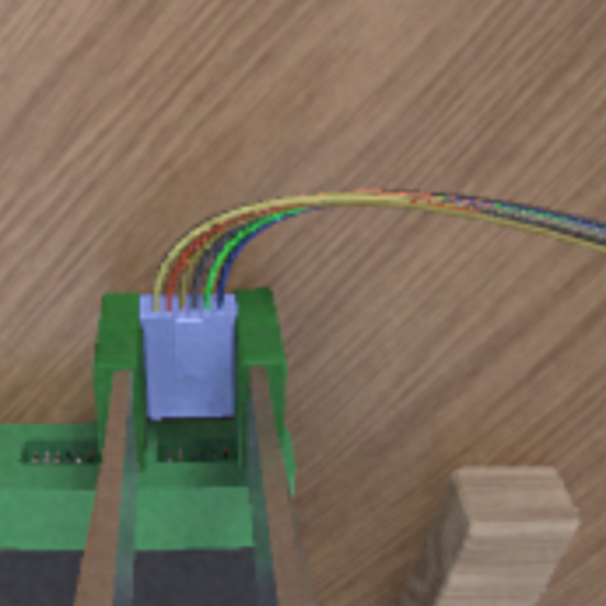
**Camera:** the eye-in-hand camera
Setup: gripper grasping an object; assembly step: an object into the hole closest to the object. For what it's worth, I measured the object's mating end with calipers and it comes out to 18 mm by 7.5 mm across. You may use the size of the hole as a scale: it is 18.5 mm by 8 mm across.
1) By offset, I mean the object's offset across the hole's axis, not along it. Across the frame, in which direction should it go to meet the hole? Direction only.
right
